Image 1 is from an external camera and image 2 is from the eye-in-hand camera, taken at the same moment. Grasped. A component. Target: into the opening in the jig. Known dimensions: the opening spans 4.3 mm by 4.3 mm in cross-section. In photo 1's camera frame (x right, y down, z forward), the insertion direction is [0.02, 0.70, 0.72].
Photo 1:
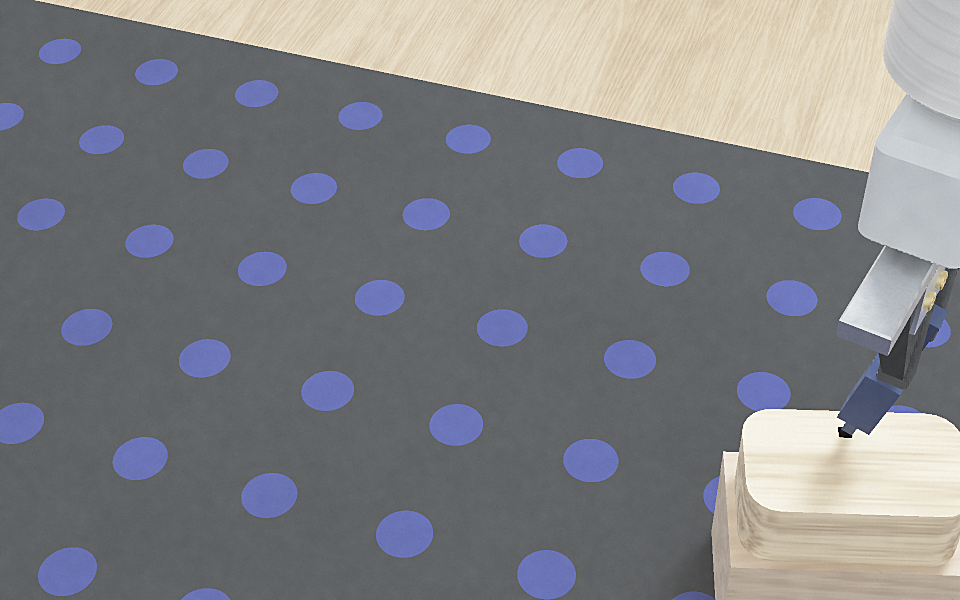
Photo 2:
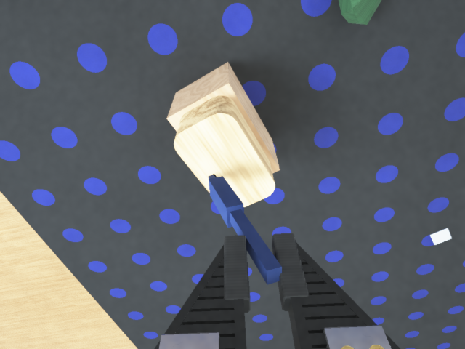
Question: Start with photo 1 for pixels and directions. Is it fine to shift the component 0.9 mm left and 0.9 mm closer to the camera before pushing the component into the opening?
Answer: No. Tilt the component's back end 9 deg left and 19 deg farther from the camera, pivoting on its leading end. Turn it 28 deg counterclockwise, as seen from its back end. Then make that move, and guide it straight in.

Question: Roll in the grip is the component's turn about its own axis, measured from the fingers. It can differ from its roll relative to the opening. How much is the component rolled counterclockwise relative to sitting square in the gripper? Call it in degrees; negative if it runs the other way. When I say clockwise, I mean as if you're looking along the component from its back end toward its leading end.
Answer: +2
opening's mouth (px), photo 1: [845, 432]
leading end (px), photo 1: [849, 427]
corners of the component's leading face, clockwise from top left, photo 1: [846, 419], [857, 425], [852, 435], [841, 429]
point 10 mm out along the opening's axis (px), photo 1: [849, 411]
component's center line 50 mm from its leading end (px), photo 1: [890, 371]
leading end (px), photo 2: [211, 178]
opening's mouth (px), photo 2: [213, 177]
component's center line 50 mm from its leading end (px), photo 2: [236, 217]
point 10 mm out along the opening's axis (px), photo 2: [212, 187]
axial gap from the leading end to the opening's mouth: 1.6 mm
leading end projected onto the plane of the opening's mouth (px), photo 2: [211, 176]
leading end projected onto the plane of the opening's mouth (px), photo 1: [848, 431]

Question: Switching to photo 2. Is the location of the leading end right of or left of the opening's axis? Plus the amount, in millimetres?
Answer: left, 1.1 mm
